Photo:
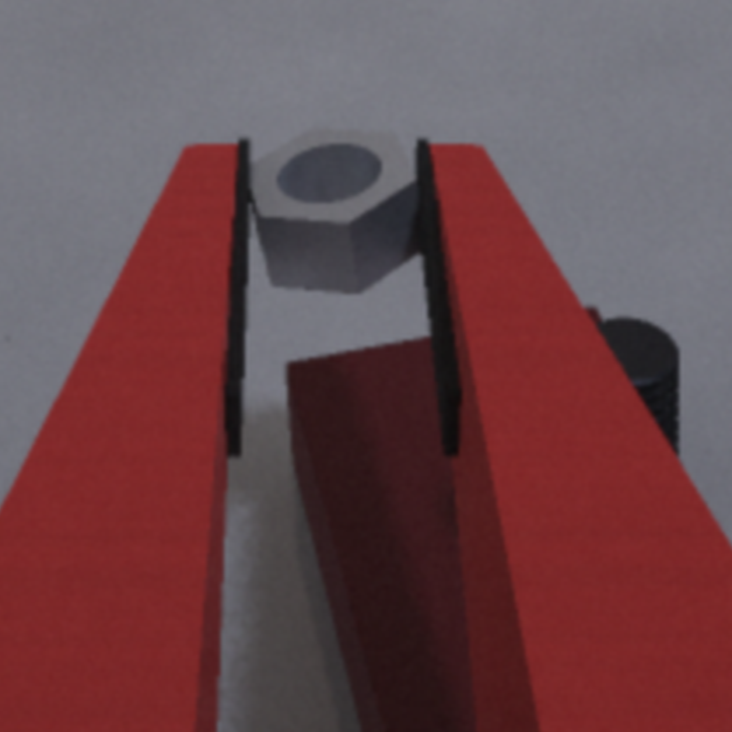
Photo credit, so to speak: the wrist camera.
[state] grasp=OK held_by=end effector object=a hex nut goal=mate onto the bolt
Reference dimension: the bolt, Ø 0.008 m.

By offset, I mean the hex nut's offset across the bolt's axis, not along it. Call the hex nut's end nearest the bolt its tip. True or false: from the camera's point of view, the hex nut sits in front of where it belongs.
False
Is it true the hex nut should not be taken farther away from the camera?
Yes
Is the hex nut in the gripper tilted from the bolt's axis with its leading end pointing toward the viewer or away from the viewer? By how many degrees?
1° toward
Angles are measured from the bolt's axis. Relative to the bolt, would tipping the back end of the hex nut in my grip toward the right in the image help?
Yes
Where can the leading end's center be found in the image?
x=340, y=244
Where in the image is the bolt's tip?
x=627, y=348
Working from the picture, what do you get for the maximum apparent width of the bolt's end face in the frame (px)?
102
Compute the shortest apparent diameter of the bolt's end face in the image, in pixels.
66
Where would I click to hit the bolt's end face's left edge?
x=577, y=348
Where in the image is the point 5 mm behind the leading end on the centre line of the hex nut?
x=332, y=192
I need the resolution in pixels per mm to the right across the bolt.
13.2
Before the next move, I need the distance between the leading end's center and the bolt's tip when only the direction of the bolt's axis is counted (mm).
2.7
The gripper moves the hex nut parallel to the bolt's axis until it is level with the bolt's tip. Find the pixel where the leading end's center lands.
x=342, y=272
